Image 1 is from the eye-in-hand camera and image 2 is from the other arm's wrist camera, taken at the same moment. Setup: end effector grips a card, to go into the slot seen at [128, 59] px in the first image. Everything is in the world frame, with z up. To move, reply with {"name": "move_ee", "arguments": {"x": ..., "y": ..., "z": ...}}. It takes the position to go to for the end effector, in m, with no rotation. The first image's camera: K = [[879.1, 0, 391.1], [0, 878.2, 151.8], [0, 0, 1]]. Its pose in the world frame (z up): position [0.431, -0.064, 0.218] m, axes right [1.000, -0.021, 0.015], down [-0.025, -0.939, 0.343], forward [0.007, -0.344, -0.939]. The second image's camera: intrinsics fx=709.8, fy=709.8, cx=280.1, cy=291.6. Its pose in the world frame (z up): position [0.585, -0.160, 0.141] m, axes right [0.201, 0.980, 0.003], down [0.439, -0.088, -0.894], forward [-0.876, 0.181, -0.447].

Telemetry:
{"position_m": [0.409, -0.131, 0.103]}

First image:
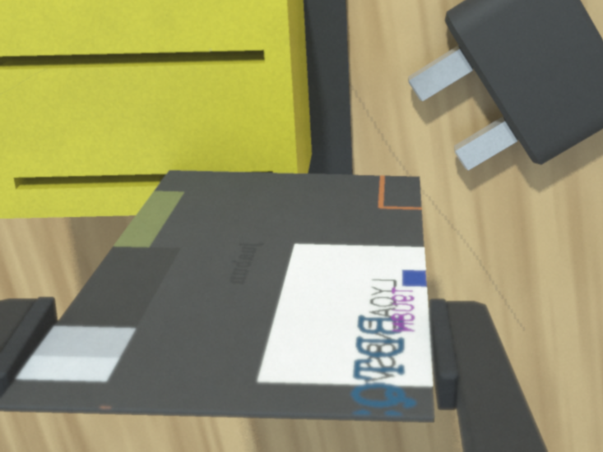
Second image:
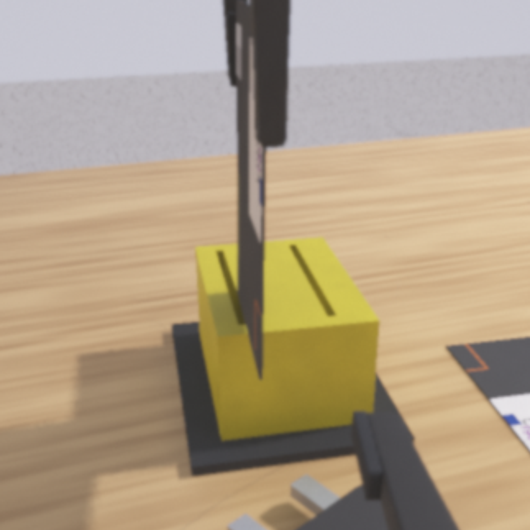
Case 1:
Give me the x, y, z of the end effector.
[0.409, -0.131, 0.103]
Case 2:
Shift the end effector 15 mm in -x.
{"name": "move_ee", "arguments": {"x": 0.394, "y": -0.131, "z": 0.103}}
